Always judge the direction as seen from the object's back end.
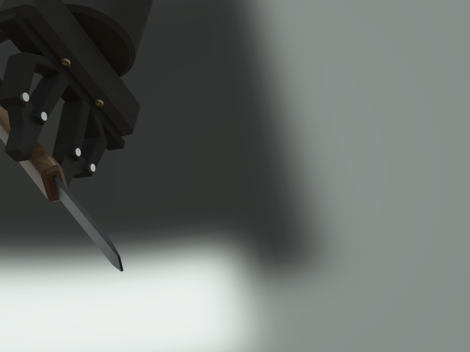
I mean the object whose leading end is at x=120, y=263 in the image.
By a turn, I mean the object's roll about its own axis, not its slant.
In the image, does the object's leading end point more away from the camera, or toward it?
toward
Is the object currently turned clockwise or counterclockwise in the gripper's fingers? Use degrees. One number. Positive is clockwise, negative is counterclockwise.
-24
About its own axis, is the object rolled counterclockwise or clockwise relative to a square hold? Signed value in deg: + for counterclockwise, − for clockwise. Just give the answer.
24
